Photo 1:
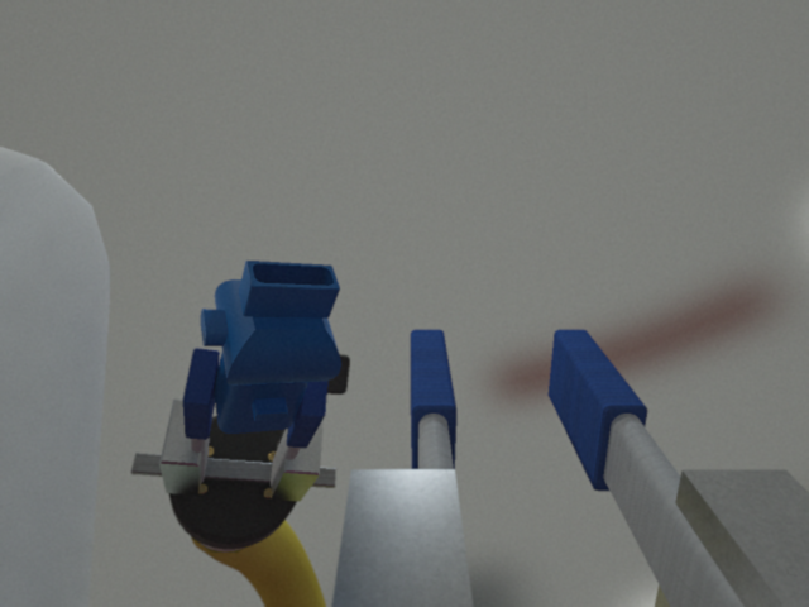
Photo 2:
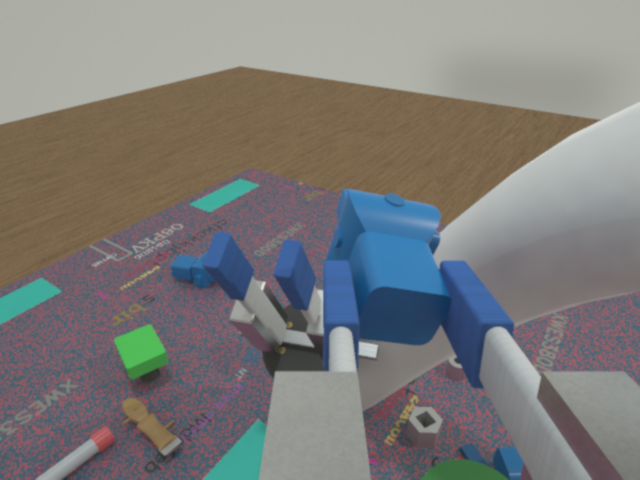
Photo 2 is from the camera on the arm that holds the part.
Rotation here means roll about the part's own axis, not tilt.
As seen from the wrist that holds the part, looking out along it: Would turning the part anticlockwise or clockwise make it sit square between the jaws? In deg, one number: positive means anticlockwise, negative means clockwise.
14.6
